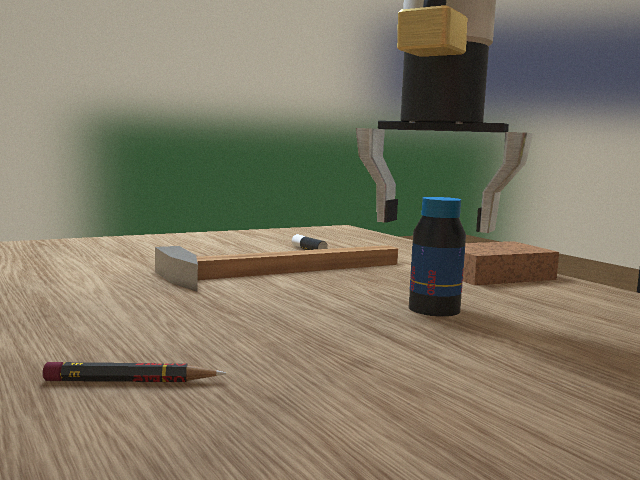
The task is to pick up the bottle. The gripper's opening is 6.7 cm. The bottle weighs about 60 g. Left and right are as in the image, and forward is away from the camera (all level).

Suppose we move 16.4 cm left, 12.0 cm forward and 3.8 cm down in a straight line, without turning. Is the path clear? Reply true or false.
false
